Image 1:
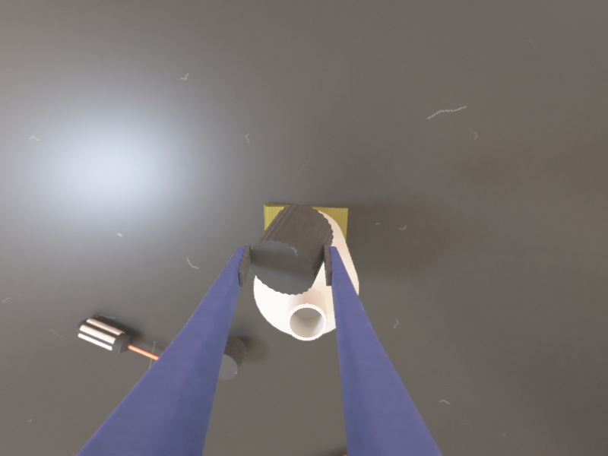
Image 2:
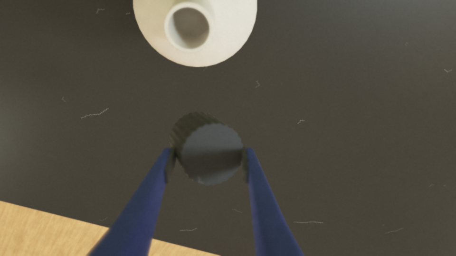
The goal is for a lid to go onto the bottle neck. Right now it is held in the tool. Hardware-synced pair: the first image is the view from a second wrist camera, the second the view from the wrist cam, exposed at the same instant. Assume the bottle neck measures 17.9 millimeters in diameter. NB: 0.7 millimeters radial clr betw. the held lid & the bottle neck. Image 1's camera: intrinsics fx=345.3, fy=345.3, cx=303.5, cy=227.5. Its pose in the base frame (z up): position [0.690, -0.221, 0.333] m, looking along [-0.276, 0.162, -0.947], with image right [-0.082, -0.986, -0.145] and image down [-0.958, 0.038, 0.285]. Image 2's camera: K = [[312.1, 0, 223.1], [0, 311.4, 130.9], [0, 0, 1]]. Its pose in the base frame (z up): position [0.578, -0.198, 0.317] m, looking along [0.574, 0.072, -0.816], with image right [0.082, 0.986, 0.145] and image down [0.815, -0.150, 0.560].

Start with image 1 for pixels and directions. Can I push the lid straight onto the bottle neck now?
Not yet. Tilt the lid's tail end 20 degrees right and 19 degrees toward the camera, pivoting on its leading end. Shift the lid 1.0 mm right and 43.1 mm away from the camera. Then slide it straight on.
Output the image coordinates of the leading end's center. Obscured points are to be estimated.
[303, 230]
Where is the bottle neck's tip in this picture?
[306, 322]
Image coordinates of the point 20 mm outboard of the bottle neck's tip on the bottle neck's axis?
[307, 352]
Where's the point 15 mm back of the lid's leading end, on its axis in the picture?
[288, 255]
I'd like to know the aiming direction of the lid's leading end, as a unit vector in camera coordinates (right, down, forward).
[0.34, -0.56, 0.76]
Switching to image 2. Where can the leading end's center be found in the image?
[197, 138]
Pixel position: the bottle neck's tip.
[188, 28]
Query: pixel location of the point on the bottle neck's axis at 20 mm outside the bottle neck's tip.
[182, 48]
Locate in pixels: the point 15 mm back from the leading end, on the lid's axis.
[207, 149]
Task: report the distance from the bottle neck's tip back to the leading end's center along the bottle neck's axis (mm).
6.5 mm
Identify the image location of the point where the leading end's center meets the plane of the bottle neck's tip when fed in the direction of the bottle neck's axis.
[198, 129]
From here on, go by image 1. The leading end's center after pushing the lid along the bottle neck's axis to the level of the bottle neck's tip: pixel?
[303, 225]
